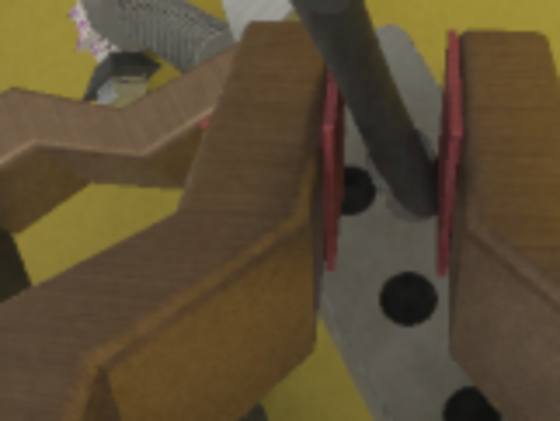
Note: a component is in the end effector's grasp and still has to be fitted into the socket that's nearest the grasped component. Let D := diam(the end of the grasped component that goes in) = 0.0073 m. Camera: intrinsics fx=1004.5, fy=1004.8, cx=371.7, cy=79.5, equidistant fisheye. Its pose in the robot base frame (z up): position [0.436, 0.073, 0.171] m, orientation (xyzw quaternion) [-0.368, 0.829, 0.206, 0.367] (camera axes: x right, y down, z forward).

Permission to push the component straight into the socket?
Not yet. Tilt the component's rear end 13.2° right, pivoting on its tip. Move the component 3 mm toward the camera. Then push it straight in.

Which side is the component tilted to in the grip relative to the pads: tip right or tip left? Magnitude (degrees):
13.2° right

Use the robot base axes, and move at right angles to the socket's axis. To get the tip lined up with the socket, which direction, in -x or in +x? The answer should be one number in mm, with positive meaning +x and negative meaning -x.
-3

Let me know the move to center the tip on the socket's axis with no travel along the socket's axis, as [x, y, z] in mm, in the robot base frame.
[-2.6, 0.7, 1.1]

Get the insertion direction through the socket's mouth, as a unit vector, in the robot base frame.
[0.00, 0.86, -0.51]

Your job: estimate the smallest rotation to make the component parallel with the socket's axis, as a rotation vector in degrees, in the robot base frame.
[12, -3, -5]
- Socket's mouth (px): (408, 298)
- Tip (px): (416, 194)
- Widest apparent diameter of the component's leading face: 64 px
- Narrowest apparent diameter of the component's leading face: 57 px
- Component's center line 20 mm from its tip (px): (377, 109)
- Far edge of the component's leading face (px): (419, 165)
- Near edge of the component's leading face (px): (413, 223)
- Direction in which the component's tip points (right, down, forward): [0.23, 0.50, 0.83]
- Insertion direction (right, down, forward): [0.00, 0.52, 0.86]
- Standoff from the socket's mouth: 29 mm
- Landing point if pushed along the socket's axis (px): (407, 279)
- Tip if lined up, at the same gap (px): (417, 217)
